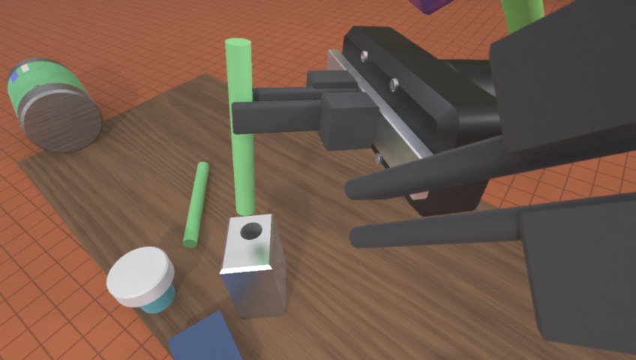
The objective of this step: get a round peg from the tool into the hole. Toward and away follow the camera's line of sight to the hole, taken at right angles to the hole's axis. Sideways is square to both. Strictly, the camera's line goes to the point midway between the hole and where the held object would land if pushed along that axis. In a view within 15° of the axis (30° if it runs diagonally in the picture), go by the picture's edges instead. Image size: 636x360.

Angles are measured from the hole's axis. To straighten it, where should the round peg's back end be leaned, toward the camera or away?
It should be leaned toward the camera.

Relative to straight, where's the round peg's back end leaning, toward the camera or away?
It's leaning away from the camera.

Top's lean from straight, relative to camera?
4° away from the camera.

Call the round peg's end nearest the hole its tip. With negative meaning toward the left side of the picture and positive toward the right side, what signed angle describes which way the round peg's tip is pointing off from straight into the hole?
-11°

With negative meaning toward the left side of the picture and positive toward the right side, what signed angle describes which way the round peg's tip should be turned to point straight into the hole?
+11°

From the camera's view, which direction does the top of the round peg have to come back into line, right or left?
Left
